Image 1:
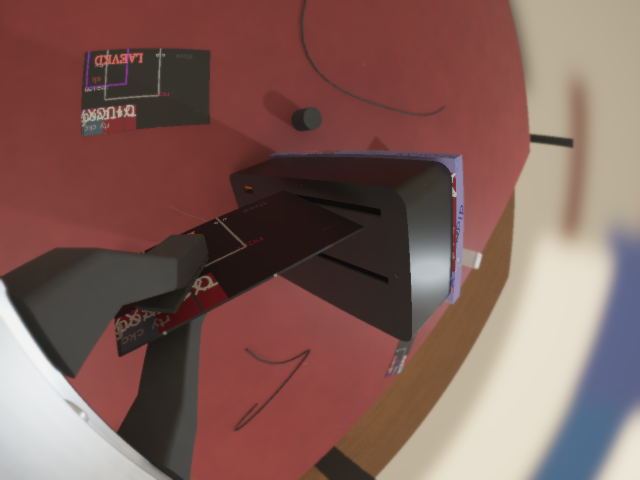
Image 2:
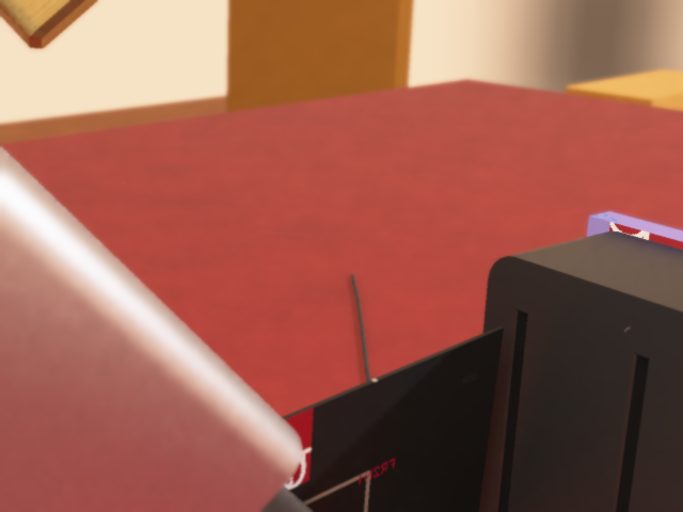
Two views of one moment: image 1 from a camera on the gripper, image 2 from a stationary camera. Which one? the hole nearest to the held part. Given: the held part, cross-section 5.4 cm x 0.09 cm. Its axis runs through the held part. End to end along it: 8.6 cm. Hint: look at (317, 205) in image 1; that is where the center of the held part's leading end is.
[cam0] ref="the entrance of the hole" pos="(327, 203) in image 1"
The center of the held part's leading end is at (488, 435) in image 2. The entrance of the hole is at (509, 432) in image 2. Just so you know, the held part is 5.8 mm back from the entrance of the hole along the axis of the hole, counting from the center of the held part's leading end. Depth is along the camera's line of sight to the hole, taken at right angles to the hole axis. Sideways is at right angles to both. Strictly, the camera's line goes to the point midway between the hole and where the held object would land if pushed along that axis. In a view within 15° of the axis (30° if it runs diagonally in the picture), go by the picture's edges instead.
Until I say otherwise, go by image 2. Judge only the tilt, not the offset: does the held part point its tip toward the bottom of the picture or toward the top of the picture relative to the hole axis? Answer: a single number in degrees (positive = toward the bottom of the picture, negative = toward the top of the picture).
-4
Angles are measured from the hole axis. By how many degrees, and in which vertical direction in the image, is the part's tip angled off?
4° up
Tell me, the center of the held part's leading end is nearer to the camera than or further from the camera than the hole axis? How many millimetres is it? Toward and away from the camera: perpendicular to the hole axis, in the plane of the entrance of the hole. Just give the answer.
0.5 mm further
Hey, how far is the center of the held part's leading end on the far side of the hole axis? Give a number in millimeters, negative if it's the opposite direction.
0.5
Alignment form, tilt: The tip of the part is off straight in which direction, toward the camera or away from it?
The tip is off straight by 4° toward the camera.
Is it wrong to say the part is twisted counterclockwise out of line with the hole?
Yes
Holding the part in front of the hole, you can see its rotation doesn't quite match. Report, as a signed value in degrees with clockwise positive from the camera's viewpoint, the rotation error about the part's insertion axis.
+7 degrees
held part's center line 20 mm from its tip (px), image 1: (275, 224)
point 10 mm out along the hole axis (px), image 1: (309, 212)
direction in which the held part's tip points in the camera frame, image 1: [0.79, -0.41, 0.46]
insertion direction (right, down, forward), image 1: [0.73, -0.43, 0.52]
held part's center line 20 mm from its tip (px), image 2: (421, 468)
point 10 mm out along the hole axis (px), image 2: (478, 444)
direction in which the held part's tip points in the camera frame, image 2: [0.76, -0.24, 0.60]
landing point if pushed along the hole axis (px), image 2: (505, 428)
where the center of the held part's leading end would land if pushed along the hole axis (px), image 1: (328, 200)
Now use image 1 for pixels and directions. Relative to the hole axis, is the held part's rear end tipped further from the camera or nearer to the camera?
further
